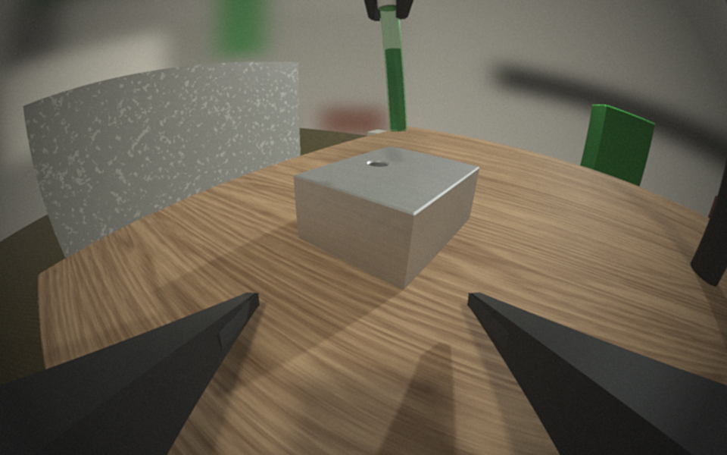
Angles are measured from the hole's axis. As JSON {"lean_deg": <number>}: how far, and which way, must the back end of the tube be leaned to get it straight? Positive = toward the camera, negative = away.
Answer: {"lean_deg": 4}

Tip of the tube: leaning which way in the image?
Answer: Right

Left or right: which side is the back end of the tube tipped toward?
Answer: Left

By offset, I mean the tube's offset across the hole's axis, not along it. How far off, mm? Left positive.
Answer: -11.3 mm
